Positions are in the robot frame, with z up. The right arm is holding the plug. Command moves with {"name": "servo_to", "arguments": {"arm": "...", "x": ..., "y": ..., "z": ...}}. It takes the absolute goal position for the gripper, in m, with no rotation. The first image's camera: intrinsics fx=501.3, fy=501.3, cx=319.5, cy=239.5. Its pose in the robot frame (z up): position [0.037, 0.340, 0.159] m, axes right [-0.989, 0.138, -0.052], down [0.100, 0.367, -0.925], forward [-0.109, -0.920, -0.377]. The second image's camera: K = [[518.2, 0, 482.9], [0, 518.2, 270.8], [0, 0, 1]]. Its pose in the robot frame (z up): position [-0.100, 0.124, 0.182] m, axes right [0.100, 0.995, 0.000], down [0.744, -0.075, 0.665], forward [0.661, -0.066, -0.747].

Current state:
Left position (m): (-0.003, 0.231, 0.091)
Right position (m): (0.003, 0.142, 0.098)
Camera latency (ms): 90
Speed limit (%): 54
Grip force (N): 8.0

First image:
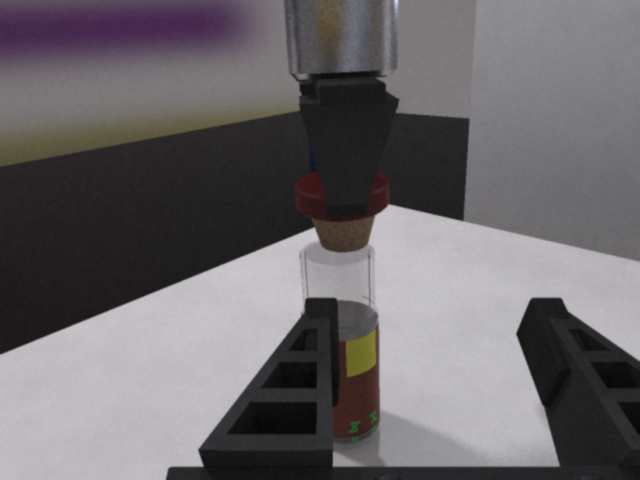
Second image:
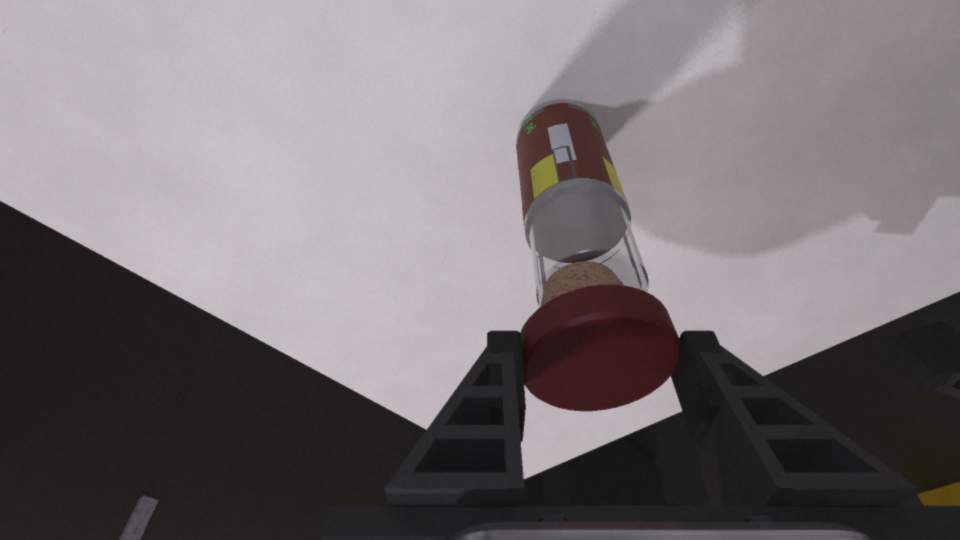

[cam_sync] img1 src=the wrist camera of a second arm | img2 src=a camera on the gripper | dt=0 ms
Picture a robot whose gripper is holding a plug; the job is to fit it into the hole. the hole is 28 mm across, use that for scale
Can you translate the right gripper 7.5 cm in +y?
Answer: {"name": "servo_to", "arguments": {"arm": "right", "x": 0.003, "y": 0.217, "z": 0.098}}
